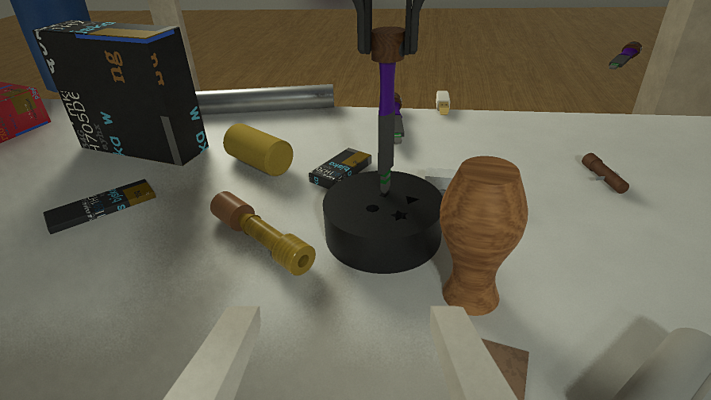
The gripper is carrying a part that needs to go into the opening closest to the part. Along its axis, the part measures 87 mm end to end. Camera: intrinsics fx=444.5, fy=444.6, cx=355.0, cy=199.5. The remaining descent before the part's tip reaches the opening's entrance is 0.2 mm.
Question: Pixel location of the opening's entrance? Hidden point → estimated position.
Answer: [385, 193]

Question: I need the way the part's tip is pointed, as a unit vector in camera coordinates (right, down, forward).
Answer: [0.02, 0.85, 0.53]

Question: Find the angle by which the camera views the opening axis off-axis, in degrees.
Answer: 56.8°

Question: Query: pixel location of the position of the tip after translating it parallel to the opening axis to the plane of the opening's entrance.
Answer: [385, 192]

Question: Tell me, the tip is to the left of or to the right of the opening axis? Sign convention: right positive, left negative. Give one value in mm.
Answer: 0.2

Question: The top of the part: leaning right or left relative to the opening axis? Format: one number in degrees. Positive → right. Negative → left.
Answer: 0.9

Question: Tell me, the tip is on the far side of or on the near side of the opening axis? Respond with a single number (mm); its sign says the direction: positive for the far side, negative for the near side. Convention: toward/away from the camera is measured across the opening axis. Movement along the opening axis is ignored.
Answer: 1.3

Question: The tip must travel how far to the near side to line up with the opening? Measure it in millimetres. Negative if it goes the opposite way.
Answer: 1.3

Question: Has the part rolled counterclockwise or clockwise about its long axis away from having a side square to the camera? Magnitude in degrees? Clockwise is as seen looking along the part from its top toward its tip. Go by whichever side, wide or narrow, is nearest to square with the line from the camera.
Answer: Hard to tell from this view: probably between 29.0° clockwise and 8.0° counterclockwise. A closer look or another angle would help.

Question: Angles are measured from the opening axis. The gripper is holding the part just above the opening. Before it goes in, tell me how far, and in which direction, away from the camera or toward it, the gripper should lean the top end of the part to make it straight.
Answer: 1.8 degrees, toward the camera

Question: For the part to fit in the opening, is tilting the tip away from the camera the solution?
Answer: Yes

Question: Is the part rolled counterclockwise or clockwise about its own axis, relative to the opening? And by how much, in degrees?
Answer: Unclear from this view: probably between 33.0° clockwise and 4.0° counterclockwise. I'd look again from closer, or from another side.

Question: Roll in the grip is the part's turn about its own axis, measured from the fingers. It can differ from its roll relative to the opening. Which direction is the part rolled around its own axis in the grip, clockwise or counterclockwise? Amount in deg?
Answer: Unclear from this view: probably between 40.0° clockwise and 4.0° clockwise. A closer look or another angle would help.
